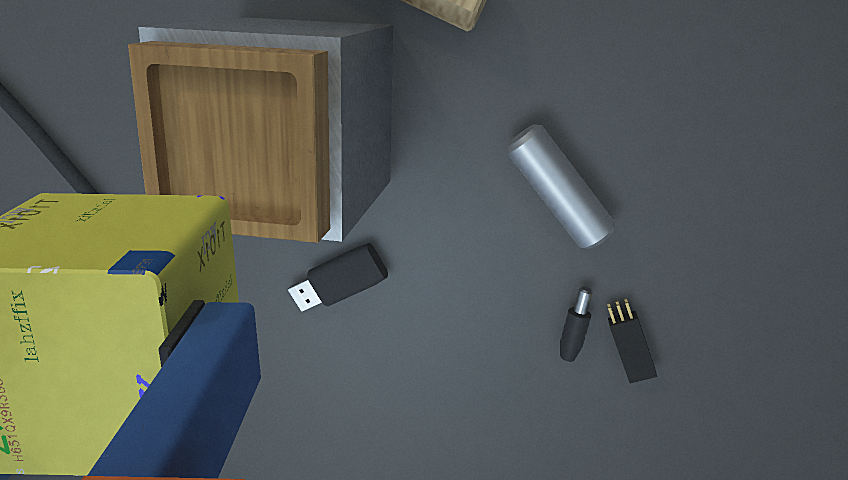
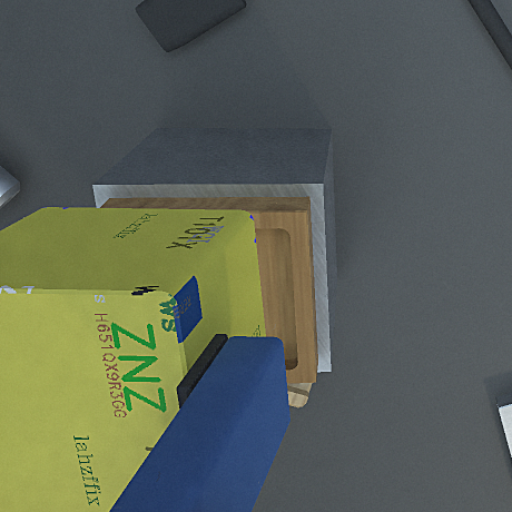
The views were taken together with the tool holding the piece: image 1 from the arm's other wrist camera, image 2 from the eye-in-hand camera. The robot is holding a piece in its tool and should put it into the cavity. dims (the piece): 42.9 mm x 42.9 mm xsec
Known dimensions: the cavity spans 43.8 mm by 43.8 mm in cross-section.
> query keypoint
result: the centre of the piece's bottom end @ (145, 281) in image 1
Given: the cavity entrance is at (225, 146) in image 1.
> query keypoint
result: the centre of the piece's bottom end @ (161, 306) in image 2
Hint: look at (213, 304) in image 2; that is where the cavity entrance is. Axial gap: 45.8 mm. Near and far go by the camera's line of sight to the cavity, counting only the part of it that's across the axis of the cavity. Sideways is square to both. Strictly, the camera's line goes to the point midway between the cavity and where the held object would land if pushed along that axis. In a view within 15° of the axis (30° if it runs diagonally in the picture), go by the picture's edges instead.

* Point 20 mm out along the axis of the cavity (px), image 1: (190, 164)
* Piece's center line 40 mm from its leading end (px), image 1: (54, 379)
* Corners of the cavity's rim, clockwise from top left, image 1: (145, 63), (296, 72), (301, 226), (161, 212)
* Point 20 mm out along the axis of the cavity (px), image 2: (198, 338)
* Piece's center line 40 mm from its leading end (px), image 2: (58, 413)
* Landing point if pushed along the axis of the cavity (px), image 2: (203, 230)
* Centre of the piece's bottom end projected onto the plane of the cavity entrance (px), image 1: (231, 218)

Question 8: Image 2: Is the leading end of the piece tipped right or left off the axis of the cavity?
Right

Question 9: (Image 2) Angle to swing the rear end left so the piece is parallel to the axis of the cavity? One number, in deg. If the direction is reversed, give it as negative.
-8

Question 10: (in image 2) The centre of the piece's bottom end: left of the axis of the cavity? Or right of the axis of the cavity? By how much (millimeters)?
Left, 10.3 mm

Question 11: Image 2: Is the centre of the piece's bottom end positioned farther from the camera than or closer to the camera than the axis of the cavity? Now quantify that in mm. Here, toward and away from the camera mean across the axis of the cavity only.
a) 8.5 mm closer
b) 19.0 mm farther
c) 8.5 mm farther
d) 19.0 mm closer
d

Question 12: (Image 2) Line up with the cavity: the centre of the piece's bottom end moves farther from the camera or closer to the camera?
Farther

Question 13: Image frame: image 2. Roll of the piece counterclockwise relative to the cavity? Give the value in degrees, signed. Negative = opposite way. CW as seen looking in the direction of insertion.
1

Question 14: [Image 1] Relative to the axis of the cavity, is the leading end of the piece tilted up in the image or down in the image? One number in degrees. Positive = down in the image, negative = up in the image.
-6

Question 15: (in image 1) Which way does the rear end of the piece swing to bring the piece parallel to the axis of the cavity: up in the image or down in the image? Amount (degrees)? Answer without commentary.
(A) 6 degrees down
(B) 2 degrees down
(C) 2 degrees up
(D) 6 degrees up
D

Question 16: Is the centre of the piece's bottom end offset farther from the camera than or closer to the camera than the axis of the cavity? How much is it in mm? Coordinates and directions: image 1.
Farther, 11.6 mm

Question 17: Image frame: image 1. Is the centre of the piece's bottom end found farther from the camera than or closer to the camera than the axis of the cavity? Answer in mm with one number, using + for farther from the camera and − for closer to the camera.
11.6
